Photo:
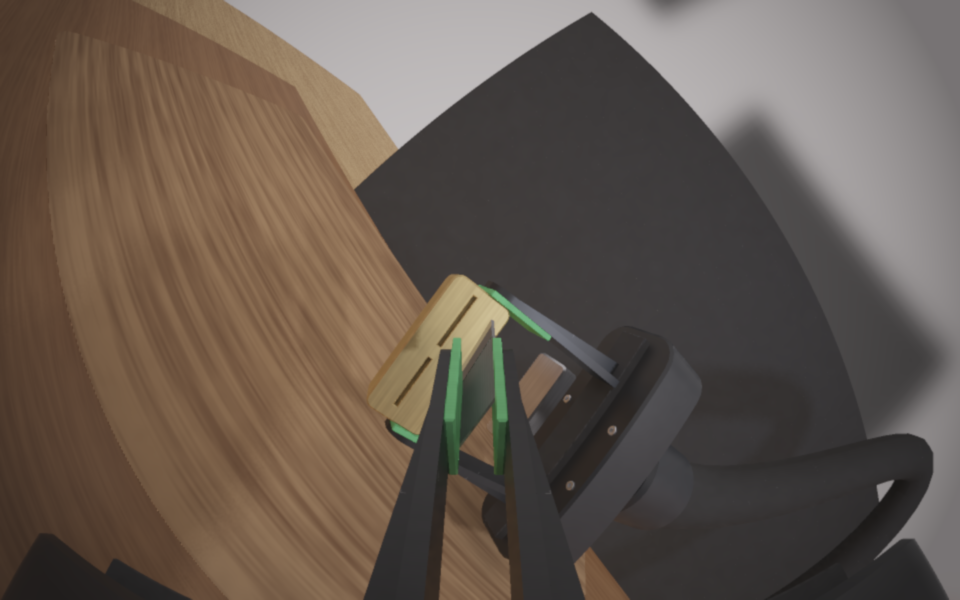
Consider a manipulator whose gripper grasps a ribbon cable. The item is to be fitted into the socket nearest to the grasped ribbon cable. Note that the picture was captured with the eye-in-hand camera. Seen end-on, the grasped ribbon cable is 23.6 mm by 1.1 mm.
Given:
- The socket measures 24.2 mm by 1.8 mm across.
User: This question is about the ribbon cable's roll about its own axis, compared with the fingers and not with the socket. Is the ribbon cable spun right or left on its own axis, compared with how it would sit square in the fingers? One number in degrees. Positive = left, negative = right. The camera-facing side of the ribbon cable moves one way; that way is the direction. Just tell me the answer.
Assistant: -28

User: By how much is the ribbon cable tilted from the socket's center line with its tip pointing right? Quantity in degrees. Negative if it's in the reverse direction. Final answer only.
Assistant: +13

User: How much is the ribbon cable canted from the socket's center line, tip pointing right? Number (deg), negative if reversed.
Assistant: +13

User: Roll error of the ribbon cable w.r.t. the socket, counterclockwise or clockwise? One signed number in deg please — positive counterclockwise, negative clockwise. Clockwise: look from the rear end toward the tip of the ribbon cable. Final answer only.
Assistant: +12

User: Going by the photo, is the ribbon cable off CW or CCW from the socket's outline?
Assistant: It's off 12° CCW.

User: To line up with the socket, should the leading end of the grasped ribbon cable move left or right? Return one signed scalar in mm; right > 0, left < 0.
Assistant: -1.7

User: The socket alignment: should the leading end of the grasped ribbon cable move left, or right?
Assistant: left

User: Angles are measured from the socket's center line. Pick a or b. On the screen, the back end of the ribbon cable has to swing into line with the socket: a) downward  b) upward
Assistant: b

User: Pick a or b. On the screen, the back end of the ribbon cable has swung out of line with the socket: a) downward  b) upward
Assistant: a

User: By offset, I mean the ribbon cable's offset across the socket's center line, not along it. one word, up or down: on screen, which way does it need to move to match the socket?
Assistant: up

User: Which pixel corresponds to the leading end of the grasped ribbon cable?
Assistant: (475, 347)

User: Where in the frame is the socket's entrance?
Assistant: (457, 321)

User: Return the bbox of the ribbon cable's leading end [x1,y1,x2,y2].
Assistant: [458, 319, 494, 373]

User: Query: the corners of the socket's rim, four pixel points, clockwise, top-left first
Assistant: (473, 295), (477, 298), (440, 347), (437, 344)

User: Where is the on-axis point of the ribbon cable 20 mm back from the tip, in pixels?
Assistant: (474, 384)

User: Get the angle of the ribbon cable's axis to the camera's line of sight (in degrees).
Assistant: 33

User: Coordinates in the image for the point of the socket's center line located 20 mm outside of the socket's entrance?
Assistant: (467, 329)

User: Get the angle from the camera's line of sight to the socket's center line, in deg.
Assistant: 13

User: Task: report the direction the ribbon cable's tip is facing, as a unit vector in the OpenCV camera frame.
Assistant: [0.00, -0.43, 0.90]

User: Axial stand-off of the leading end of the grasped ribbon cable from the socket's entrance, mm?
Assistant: Unclear when looking along the axis: probably 19 to 35 mm. A look from the side would settle it.

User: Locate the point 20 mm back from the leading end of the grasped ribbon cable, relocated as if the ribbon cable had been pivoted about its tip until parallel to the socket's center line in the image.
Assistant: (491, 361)

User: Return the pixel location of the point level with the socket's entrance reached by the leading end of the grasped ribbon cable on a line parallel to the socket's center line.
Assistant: (461, 334)
